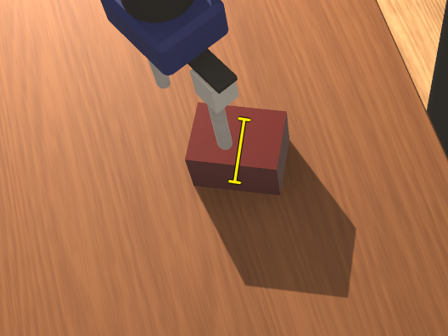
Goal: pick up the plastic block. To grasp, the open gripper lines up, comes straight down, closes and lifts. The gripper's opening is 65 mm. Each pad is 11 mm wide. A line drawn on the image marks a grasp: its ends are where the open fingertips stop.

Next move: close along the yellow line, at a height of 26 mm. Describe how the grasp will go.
It's held firmly, and lifts cleanly.
